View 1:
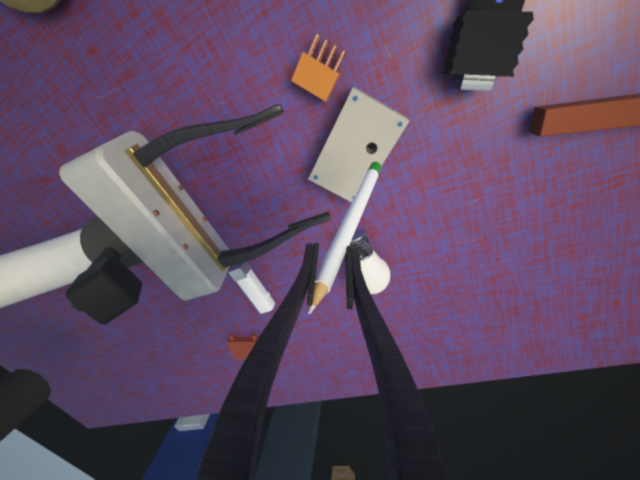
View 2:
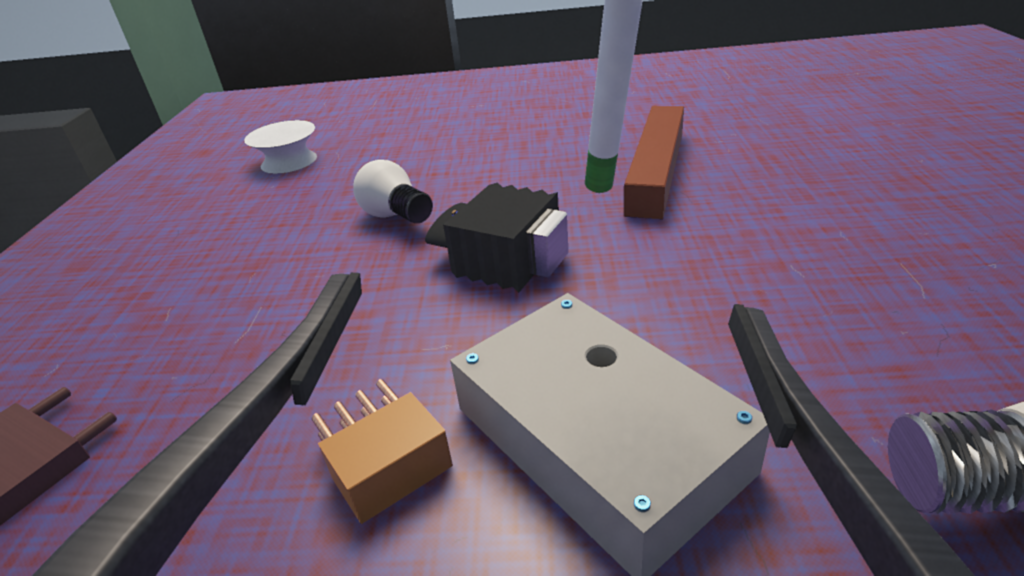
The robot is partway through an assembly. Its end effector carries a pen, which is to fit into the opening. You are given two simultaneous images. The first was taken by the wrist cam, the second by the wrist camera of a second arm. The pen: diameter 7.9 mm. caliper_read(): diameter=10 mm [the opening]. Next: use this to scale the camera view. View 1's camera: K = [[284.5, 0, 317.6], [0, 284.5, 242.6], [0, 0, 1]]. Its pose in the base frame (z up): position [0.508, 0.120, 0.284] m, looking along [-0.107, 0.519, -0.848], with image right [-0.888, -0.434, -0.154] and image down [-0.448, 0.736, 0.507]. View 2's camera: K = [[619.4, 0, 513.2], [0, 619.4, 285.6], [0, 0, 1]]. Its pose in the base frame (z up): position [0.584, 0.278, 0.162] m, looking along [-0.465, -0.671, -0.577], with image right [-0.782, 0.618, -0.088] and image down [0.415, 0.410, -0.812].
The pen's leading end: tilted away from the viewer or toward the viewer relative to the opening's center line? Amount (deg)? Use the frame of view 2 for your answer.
14° away

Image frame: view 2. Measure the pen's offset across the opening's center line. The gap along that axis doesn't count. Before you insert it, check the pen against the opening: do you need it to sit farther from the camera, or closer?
Closer

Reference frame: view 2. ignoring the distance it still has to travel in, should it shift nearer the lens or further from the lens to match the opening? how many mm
nearer the lens, 2.9 mm

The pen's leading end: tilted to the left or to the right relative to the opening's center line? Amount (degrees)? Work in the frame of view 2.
6° left

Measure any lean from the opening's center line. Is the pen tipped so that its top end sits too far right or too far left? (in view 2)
right
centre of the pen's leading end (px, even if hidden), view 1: (375, 166)
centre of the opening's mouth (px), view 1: (371, 148)
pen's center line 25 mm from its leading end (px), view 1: (367, 183)
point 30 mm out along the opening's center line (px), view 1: (371, 157)
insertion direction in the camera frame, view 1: [0.15, -0.51, 0.85]
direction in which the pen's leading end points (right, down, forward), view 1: [0.34, -0.63, 0.69]
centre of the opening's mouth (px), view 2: (601, 355)
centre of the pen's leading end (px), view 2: (598, 186)
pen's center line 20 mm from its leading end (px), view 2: (606, 125)
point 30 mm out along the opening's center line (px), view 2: (600, 280)
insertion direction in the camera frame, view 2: [0.09, 0.81, 0.58]
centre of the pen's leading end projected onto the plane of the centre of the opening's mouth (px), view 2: (600, 349)
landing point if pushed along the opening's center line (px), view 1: (374, 147)

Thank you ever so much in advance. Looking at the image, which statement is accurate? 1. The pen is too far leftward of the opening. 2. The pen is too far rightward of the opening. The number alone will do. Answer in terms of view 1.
2
